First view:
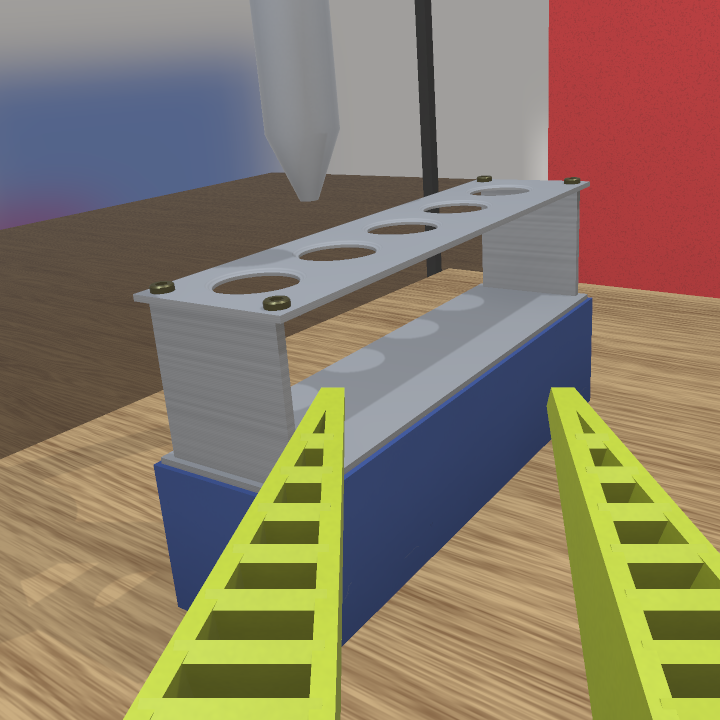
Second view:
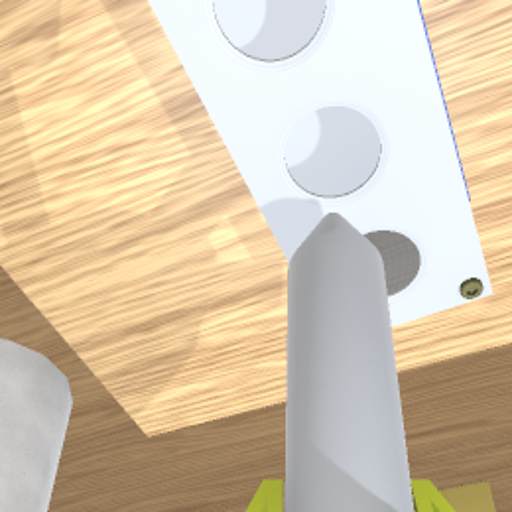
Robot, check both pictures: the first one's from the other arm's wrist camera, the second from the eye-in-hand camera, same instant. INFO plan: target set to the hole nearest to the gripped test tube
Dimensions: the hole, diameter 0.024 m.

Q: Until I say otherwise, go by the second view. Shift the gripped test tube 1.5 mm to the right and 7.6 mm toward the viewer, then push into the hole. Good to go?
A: Yes. It's already straight, so go ahead.
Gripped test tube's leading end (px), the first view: (309, 200)
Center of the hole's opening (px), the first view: (337, 250)
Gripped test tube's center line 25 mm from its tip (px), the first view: (300, 112)
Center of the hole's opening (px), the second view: (332, 156)
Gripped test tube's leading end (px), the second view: (332, 222)
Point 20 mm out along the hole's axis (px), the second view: (337, 202)
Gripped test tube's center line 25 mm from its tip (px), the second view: (336, 288)
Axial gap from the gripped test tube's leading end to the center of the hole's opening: 16.3 mm
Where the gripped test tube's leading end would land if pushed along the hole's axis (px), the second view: (329, 185)
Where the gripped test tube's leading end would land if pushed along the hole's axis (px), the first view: (314, 254)
